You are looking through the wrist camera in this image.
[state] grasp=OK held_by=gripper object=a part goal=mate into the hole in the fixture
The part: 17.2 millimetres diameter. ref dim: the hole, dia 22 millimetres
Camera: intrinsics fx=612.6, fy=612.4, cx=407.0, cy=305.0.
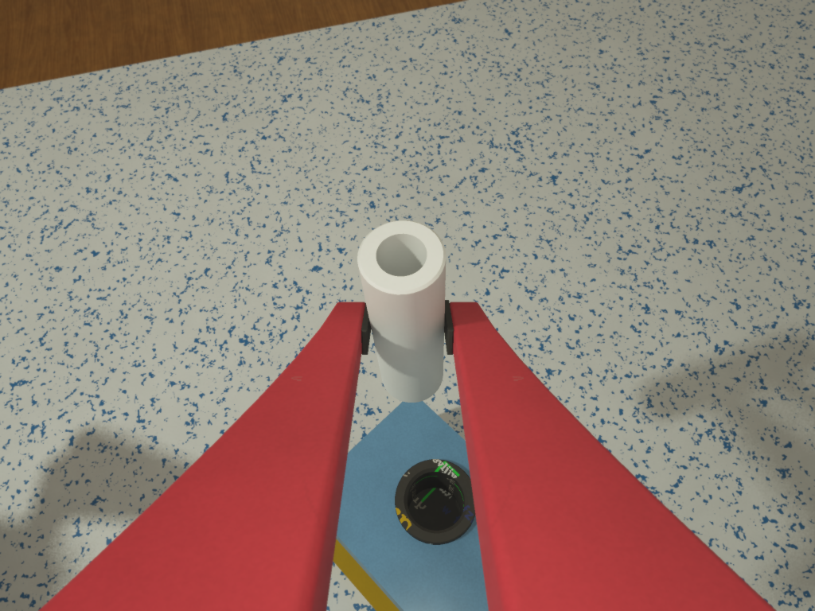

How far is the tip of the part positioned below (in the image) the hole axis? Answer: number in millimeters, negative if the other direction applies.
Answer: -15.7
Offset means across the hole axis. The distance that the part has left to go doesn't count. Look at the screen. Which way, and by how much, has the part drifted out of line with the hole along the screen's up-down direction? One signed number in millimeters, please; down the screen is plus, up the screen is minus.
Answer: -15.7 mm
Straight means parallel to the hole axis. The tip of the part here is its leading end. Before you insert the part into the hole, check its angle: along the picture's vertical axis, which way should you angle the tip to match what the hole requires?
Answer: Down
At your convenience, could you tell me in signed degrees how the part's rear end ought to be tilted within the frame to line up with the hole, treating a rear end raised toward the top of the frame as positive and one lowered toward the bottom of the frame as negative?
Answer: +2°
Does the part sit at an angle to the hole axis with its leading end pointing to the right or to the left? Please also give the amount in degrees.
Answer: right, 1°
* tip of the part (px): [412, 373]
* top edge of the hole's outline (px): [435, 470]
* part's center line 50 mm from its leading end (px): [403, 280]
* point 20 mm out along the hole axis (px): [437, 486]
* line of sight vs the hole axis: 13°
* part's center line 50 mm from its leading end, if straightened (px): [410, 274]
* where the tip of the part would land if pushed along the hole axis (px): [414, 458]
